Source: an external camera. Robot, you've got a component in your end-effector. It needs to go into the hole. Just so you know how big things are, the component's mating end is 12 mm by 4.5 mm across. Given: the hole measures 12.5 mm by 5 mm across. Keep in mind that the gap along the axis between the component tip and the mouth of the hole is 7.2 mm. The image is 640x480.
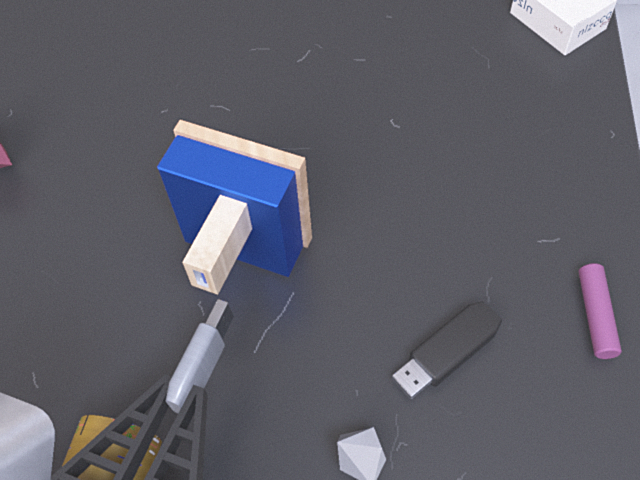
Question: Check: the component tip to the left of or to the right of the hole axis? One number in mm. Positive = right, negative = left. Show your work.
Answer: Tip at (226, 307), hole at (200, 278)
Gap along the axis ≈ 7.2 mm
Pushed straight in, it lands at (234, 292)
Its miss has a component of 35.8 px right
Scale that way ≈ 2.54 px/mm
Offset = 35.8 / 2.54 = 14.1 mm
Answer: 14.1

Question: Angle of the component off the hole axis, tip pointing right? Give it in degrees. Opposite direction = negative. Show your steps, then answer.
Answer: Tip at (226, 307)
30 mm back along its center line: (191, 376)
If it were straight, that would be at (191, 376)
The difference has a component of 0.4 px right
At about 2.7 px/mm, that's 0.4 / 2.7 = 0.1 mm
Its back end leans asin(0.1 / 30) = 0° that way
Answer: 0

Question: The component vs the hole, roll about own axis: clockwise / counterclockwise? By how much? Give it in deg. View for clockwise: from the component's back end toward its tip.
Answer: Counterclockwise, 5 degrees

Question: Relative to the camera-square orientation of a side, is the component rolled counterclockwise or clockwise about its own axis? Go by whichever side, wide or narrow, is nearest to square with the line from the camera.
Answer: Counterclockwise

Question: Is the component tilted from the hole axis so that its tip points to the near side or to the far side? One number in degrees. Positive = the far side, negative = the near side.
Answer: 0
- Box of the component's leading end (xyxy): [217, 298, 234, 316]
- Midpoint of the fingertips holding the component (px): (186, 384)
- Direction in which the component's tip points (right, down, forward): [0.37, -0.81, 0.47]
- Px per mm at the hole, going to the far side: 0.9
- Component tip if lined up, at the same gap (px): (192, 294)
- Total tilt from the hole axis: 0 degrees
